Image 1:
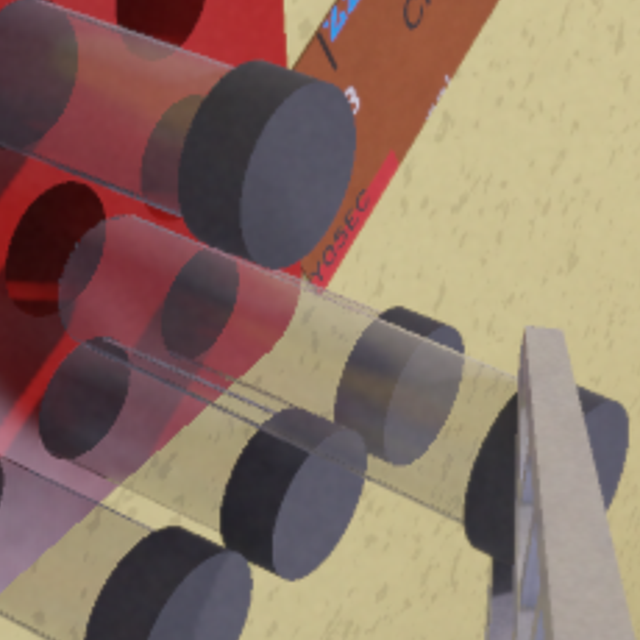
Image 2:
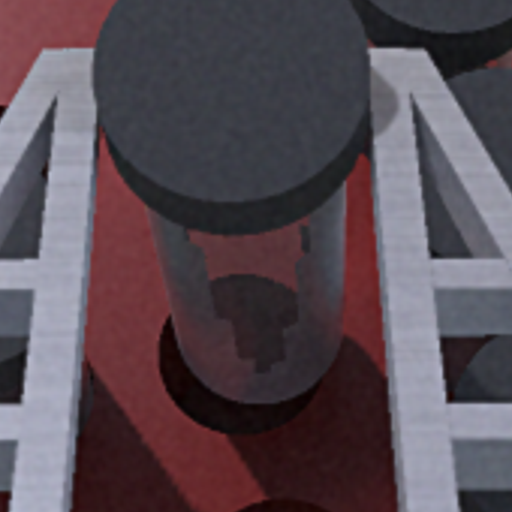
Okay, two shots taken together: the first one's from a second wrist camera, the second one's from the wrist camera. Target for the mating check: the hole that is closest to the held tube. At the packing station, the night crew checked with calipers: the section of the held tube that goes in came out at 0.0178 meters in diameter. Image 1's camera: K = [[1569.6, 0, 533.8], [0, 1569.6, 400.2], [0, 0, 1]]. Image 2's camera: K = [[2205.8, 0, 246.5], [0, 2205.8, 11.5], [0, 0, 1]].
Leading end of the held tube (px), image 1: [105, 278]
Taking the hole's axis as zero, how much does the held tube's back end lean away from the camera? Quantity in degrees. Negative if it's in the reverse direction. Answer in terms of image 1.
-4
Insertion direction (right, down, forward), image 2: [0.01, 0.46, 0.89]
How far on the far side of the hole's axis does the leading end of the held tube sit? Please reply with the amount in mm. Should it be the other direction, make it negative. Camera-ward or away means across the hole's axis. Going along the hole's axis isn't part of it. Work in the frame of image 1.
2
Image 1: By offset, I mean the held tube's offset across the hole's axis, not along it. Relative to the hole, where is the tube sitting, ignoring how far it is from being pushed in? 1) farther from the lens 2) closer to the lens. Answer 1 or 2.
1
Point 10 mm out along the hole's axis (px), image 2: [240, 322]
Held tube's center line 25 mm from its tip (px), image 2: [251, 252]
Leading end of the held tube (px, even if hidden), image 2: [259, 323]
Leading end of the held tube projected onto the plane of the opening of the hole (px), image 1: [62, 260]
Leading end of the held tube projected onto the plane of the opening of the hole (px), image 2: [259, 345]
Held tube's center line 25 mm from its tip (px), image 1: [255, 345]
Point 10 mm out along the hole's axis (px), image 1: [118, 275]
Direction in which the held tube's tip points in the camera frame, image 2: [0.04, 0.40, 0.92]
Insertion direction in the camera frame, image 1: [-0.87, -0.35, 0.34]
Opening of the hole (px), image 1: [57, 249]
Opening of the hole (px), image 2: [241, 353]
